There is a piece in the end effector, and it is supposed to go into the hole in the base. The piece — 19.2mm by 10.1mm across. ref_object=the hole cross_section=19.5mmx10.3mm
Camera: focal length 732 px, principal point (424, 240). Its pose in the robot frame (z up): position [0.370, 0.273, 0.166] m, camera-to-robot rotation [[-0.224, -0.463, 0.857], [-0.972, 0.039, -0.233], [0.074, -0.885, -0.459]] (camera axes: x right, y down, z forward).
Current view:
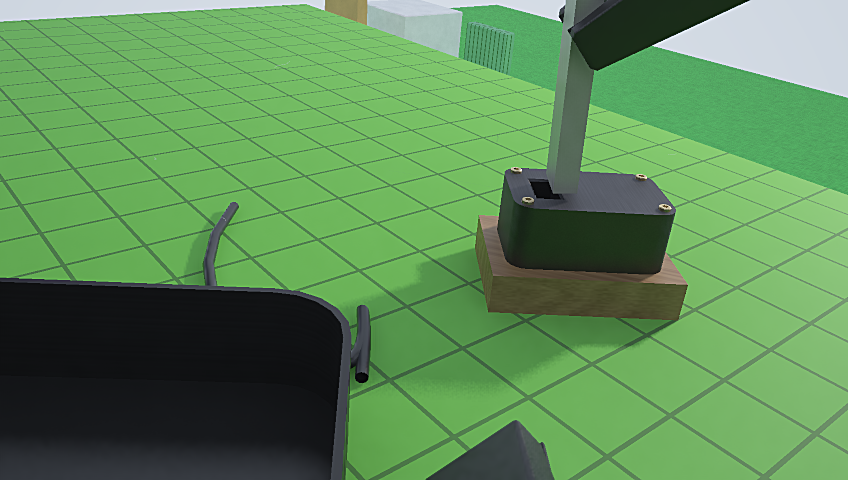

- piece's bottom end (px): (561, 183)
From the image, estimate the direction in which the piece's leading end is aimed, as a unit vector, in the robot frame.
[0.05, -0.07, -1.00]
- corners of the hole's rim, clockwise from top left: (529, 179), (553, 180), (562, 198), (537, 197)
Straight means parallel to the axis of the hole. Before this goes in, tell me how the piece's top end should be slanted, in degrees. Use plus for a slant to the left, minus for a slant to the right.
-2°
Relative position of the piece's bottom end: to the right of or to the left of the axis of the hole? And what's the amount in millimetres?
right, 6.1 mm
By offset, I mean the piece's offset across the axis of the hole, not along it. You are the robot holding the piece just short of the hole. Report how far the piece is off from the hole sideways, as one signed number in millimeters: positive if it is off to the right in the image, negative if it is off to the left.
+6.1 mm
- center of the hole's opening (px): (545, 188)
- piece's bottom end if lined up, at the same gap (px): (546, 182)
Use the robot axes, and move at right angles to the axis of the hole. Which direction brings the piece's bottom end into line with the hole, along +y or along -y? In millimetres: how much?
+y, 6.3 mm
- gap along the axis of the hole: 2.9 mm
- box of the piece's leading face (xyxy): [546, 173, 577, 193]
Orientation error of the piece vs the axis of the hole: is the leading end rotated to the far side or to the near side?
far side
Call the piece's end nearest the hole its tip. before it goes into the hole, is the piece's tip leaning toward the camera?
no
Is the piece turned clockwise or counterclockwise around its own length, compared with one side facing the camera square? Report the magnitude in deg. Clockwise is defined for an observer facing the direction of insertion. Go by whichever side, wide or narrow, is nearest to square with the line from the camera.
counterclockwise, 13 deg
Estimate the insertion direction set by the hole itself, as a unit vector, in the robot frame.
[0.00, 0.00, -1.00]
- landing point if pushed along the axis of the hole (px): (560, 189)
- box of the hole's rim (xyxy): [529, 179, 562, 198]
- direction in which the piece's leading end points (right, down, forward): [-0.02, 0.86, 0.52]
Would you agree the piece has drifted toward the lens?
No
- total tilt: 5 deg
